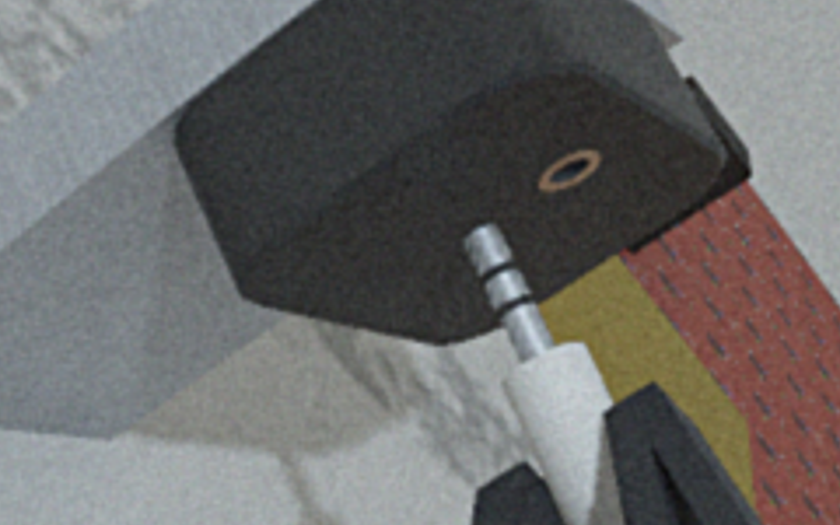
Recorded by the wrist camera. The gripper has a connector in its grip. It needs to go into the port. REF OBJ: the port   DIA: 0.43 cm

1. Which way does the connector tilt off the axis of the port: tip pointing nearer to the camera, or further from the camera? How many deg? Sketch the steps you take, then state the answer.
If it were straight, the connector would be seen about 68° from end-on
It's seen about 73° from end-on
Its rear end leans 73 - 68 = 5° further from the camera, so its tip points nearer to the camera
=> nearer, 5 degrees
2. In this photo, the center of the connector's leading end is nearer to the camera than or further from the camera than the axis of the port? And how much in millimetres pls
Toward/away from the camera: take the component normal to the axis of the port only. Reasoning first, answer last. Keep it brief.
Tip at [478, 230], port at [569, 170]
Gap along the axis ≈ 2.6 mm
Pushed straight in, it lands at [466, 207]
Its miss has a component of 15.5 px nearer to the camera
Scale that way ≈ 4.13 px/mm
Offset = 15.5 / 4.13 = 3.8 mm
=> nearer, 3.8 mm
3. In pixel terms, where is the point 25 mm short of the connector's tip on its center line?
[594, 473]
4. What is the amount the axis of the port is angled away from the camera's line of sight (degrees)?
68 degrees
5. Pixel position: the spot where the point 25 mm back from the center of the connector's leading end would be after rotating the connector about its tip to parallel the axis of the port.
[596, 467]
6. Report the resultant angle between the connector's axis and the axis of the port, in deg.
5 degrees
